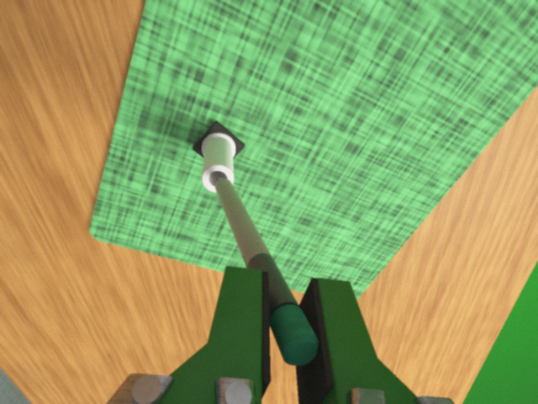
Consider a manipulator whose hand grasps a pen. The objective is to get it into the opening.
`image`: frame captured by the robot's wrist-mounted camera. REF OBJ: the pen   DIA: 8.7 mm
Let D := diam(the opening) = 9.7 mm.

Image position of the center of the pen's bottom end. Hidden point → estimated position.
[219, 178]
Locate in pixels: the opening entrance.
[217, 179]
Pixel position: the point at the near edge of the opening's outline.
[217, 171]
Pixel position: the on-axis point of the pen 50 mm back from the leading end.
[238, 218]
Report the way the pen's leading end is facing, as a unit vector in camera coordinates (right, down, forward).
[-0.28, -0.38, 0.88]
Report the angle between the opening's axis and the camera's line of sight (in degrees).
29 degrees
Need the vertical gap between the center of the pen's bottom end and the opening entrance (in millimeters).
0 mm
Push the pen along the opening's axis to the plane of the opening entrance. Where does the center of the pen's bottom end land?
[219, 178]
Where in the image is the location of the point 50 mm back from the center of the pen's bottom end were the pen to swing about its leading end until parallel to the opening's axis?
[218, 239]
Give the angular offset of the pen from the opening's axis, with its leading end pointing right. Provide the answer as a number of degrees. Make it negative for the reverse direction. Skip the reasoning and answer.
-9
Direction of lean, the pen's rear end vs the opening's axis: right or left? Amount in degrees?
Right, 9 degrees
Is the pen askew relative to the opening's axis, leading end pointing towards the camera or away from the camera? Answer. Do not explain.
Away
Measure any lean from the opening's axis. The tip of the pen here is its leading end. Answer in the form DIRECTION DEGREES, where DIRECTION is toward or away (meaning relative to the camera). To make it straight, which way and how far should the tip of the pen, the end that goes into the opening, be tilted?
toward 11
